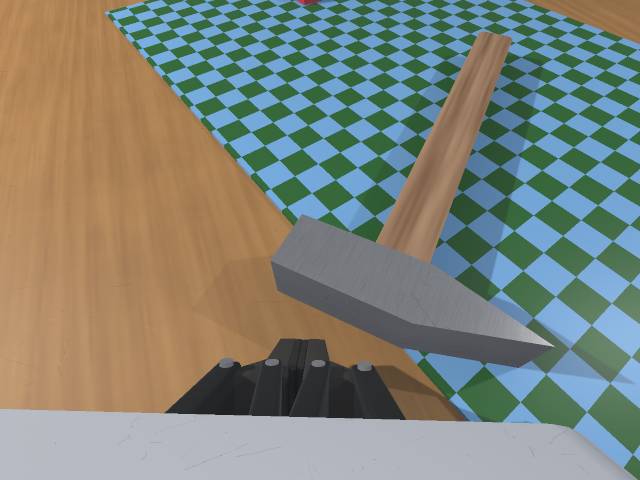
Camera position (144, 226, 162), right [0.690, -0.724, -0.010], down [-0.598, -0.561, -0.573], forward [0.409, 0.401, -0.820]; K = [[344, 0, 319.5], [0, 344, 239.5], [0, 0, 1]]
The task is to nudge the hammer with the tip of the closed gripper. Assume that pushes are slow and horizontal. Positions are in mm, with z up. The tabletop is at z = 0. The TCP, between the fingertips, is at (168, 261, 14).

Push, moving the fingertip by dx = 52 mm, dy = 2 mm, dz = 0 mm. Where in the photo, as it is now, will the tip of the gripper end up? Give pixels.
(375, 279)

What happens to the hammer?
It slides along with almost no turn.
